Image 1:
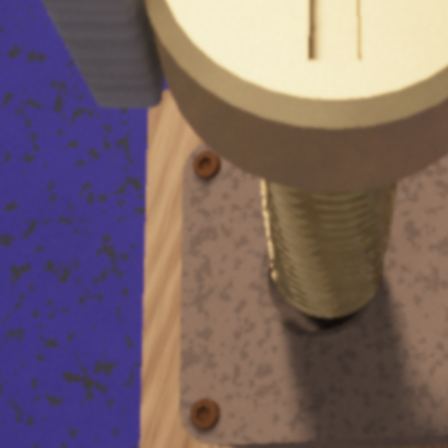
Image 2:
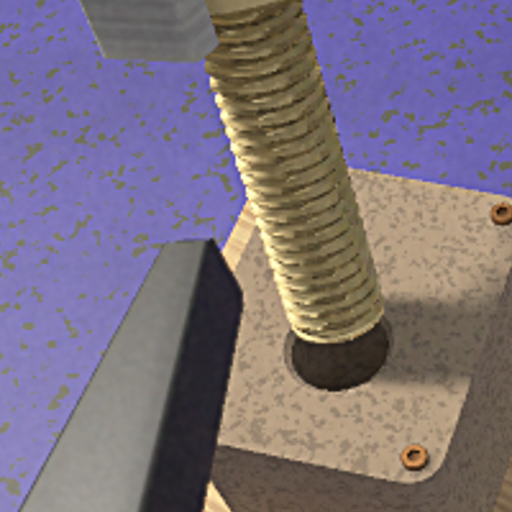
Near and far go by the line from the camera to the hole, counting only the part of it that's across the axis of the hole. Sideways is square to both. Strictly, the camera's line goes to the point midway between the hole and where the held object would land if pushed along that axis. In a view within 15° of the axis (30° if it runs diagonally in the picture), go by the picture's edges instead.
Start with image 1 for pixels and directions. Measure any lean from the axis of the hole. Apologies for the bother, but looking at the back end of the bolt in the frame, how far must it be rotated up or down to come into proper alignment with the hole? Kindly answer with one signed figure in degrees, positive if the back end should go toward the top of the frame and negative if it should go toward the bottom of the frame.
-17°
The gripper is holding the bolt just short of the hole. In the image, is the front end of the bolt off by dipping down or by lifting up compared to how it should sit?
down
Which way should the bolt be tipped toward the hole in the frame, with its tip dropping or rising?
rising
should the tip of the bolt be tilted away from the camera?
no
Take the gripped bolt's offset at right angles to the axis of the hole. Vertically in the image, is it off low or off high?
High
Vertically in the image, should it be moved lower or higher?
Lower
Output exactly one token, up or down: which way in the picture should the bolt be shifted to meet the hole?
down
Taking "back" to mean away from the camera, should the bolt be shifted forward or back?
back
